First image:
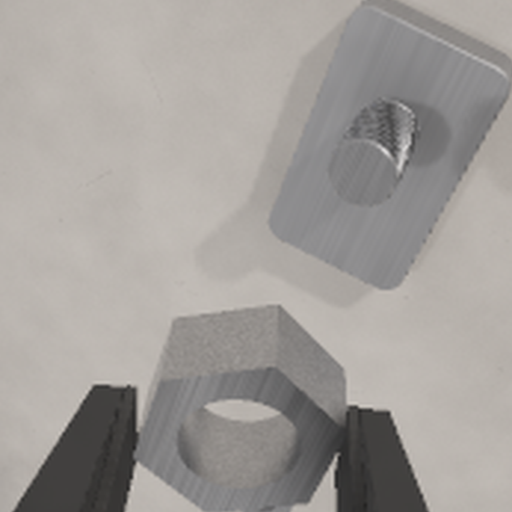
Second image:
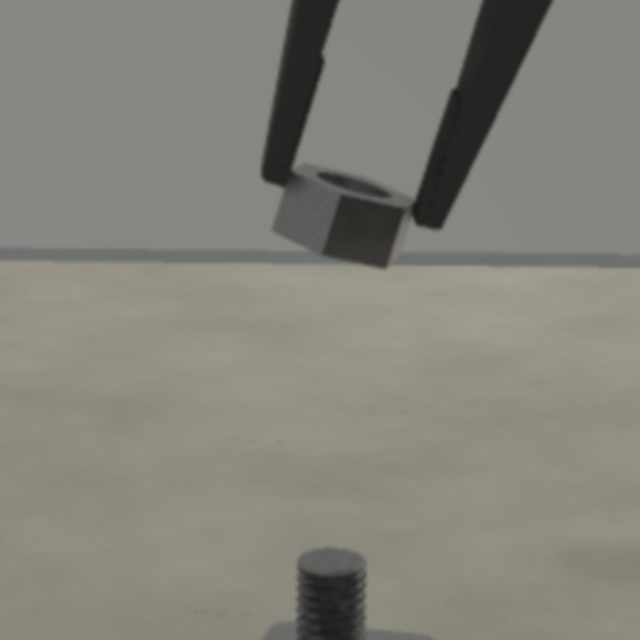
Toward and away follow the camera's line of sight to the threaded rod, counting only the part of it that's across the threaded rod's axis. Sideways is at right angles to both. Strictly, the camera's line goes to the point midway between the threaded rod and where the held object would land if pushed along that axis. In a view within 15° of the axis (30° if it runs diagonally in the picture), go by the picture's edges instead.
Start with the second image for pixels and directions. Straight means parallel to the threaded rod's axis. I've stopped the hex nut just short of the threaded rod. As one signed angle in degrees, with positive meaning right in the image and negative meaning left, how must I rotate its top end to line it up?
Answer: -16°
